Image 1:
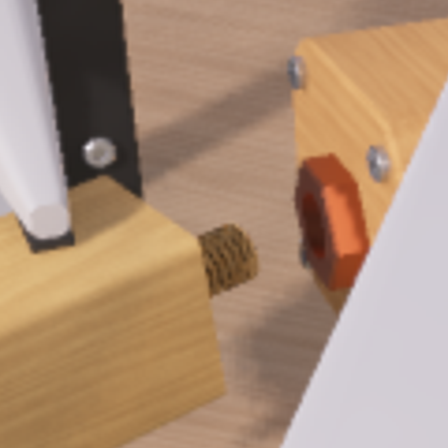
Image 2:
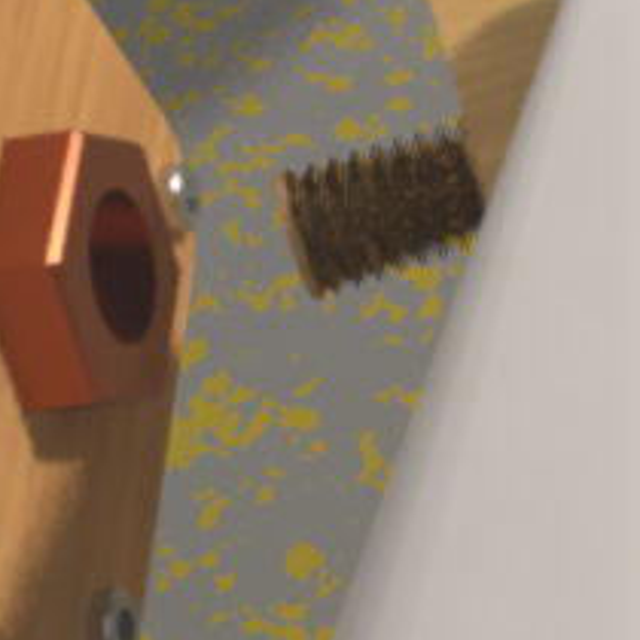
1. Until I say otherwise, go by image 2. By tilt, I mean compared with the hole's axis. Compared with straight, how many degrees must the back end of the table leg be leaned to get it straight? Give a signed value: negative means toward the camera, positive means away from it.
-13°
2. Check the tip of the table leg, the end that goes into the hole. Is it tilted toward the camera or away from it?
Toward the camera
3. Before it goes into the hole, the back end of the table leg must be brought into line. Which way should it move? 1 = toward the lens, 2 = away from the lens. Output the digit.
1
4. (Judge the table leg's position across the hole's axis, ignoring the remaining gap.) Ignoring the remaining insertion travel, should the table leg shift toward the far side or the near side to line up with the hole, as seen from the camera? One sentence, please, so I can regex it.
It should shift toward the near side.
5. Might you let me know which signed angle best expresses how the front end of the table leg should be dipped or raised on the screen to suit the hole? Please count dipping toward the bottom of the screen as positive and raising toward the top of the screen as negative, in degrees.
-10°
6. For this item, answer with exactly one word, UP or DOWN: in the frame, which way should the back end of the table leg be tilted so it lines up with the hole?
DOWN
